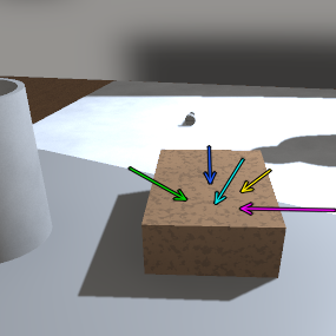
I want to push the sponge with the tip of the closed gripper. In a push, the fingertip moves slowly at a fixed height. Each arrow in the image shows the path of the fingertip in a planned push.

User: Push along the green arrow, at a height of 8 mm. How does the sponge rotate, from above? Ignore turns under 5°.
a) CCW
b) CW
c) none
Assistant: b
